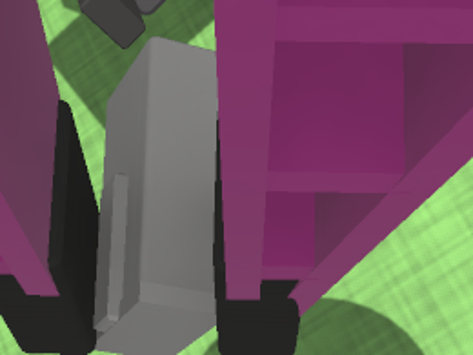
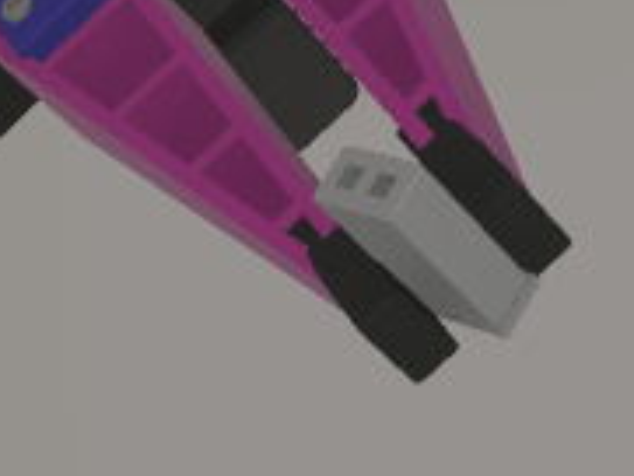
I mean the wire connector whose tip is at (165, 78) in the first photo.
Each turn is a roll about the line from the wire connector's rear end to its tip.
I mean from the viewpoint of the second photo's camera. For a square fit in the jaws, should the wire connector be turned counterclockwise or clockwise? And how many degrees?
24° clockwise

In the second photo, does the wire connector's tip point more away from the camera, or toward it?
Toward

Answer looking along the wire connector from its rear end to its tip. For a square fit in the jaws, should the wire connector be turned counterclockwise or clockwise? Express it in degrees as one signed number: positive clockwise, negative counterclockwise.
-24

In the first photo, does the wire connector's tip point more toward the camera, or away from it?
Away

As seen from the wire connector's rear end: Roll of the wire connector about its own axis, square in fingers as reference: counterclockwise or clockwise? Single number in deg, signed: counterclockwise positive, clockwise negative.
-24
